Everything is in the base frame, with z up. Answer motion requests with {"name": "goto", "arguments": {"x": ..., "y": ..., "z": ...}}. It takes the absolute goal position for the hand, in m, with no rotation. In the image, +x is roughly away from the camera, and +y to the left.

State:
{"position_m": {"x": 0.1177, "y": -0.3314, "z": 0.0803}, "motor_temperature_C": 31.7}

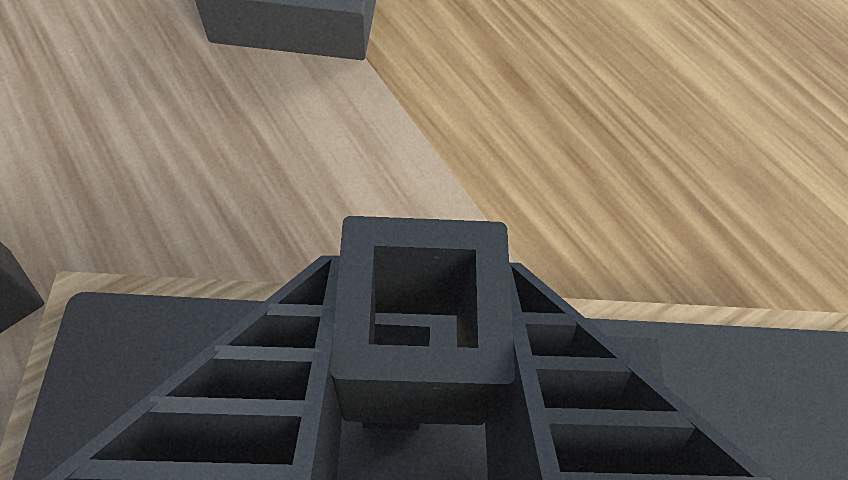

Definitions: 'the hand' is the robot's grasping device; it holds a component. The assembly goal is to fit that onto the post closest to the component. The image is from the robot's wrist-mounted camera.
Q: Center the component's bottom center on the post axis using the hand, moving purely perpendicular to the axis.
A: {"name": "goto", "arguments": {"x": 0.1174, "y": -0.3286, "z": 0.0803}}
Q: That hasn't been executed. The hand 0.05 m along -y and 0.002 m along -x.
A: {"name": "goto", "arguments": {"x": 0.1157, "y": -0.3814, "z": 0.0803}}
